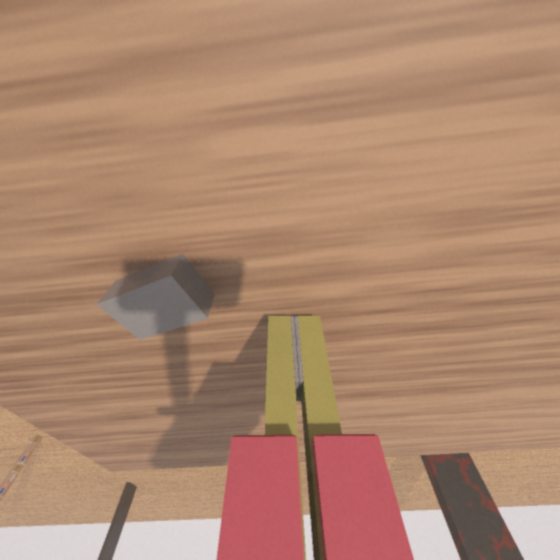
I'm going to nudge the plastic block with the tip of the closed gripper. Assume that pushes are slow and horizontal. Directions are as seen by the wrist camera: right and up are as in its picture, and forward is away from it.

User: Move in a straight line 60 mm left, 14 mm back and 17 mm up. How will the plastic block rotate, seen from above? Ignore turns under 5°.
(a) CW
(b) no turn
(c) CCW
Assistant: c

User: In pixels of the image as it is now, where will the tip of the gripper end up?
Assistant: [177, 300]
